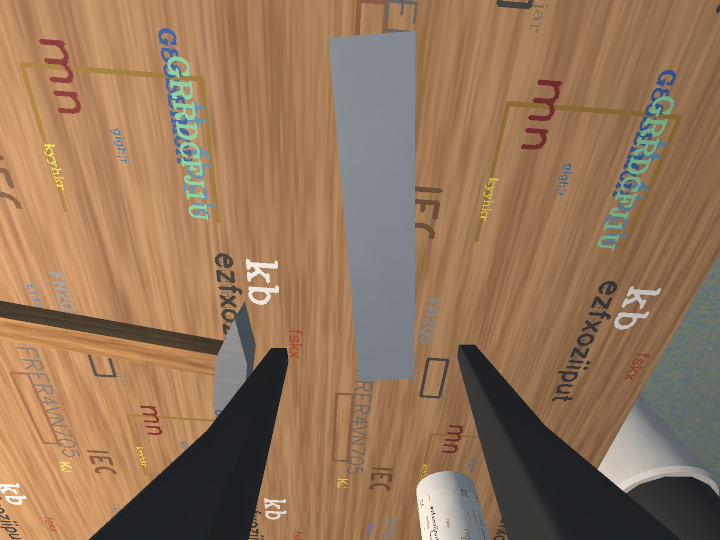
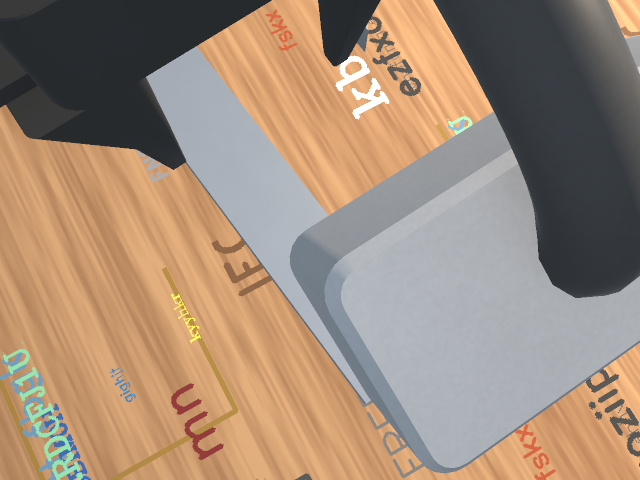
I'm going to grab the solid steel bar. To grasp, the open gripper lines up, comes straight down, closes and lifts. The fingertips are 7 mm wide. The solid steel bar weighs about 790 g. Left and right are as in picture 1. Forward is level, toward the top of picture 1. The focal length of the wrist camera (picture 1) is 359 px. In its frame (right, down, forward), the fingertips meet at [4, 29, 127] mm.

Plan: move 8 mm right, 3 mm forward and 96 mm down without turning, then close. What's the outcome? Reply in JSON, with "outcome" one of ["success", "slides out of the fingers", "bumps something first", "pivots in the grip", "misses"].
{"outcome": "success"}

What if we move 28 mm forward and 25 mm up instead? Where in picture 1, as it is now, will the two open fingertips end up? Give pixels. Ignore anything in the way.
[259, 331] and [493, 327]

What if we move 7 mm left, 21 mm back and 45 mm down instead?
[294, 328] and [416, 325]

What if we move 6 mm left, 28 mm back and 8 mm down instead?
[283, 395] and [429, 392]

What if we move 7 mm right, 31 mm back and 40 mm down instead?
[323, 351] and [445, 349]
